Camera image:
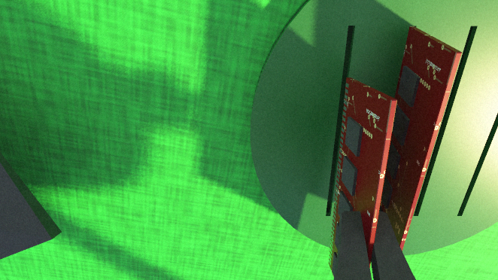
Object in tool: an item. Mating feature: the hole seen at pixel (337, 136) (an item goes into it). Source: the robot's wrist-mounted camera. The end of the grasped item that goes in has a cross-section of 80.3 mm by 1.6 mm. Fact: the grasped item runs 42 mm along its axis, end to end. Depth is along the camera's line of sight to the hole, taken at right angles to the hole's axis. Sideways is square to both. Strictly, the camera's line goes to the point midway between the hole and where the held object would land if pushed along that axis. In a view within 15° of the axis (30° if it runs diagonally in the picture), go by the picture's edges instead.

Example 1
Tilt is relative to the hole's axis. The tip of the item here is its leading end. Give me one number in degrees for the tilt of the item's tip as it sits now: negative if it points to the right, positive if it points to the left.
+7°
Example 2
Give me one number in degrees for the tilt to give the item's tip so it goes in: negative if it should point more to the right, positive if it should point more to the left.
-7°
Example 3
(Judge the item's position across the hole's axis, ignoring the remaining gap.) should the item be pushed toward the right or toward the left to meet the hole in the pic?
toward the right
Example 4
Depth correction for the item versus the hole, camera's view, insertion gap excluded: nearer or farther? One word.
nearer
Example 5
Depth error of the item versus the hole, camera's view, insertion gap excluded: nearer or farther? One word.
farther
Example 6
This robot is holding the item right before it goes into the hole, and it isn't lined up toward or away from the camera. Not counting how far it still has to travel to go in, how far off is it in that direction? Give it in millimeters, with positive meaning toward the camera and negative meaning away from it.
-14.2 mm
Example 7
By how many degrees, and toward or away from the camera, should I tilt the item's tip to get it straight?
7 degrees, toward the camera.
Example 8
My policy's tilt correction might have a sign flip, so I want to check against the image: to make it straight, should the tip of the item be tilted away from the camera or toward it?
The tip should be tilted toward the camera.
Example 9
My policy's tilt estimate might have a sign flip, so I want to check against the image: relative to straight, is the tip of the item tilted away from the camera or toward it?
The tip is tilted away from the camera.
